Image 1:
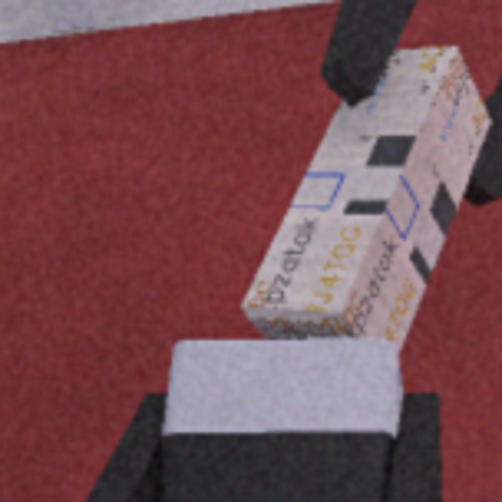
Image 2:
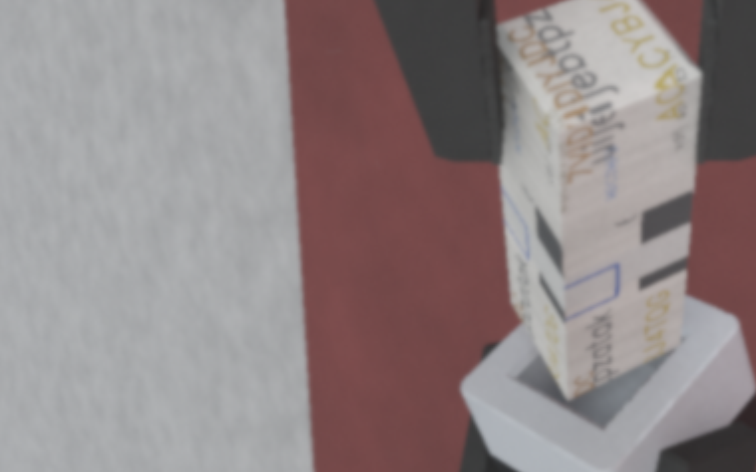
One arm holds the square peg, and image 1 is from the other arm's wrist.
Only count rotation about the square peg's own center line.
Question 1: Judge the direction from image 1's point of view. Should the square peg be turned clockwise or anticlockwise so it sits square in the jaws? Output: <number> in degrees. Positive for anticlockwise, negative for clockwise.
28

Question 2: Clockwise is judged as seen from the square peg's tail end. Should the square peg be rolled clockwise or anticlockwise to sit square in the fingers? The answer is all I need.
Clockwise
